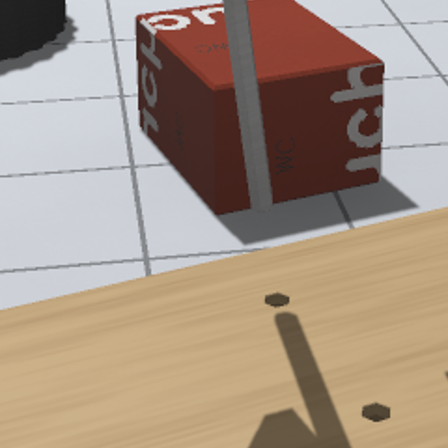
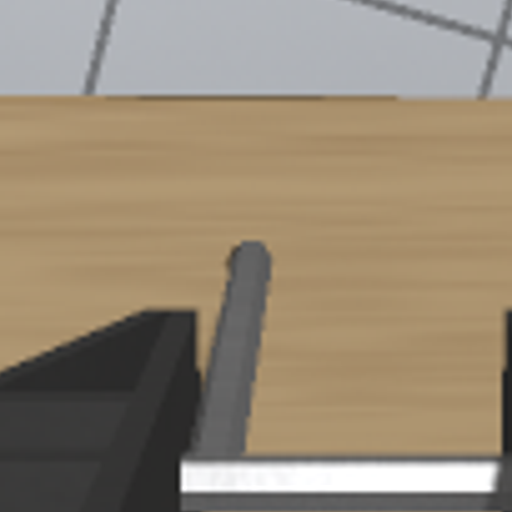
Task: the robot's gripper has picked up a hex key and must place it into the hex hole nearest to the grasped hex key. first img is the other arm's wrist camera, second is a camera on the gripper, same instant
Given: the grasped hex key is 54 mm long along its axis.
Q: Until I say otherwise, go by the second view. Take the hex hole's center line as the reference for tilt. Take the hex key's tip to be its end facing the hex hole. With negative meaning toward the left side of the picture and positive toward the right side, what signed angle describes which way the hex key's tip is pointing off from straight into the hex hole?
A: +9°
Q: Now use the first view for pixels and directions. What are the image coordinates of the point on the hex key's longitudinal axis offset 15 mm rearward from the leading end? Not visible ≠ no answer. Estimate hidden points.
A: (249, 111)
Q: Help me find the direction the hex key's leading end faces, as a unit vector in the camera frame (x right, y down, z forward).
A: [0.10, 0.88, 0.47]
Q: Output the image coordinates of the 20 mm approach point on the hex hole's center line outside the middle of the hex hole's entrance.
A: (277, 165)
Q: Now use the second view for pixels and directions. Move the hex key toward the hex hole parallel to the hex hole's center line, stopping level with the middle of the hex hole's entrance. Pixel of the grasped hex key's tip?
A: (234, 237)
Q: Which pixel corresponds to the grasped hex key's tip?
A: (252, 258)
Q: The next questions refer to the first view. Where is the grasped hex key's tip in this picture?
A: (262, 206)
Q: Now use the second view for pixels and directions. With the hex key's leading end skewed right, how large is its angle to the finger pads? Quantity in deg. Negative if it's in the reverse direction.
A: 0
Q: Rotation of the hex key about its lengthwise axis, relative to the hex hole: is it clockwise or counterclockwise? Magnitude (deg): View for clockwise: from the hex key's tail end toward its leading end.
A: Can't tell exactly from this view: probably between 15° clockwise and 14° counterclockwise. I'd look again from closer, or from another side.
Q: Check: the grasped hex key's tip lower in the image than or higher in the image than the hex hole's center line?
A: Higher
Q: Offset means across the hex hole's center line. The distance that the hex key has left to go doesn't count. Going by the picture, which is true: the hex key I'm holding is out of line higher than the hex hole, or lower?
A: higher
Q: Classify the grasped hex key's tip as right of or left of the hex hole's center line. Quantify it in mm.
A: 1 mm left
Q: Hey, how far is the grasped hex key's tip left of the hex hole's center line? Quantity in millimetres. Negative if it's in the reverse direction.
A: +1
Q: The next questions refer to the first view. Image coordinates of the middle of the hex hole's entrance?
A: (277, 299)
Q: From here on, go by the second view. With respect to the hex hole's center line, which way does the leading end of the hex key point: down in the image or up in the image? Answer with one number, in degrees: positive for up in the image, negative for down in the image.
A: +6
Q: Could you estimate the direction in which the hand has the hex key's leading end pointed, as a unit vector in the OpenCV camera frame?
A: [0.00, -0.32, 0.95]
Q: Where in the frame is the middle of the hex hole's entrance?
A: (246, 265)
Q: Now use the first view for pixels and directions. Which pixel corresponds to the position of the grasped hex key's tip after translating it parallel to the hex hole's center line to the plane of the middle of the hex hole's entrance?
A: (262, 293)
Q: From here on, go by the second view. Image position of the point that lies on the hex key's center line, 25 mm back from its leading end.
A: (236, 345)
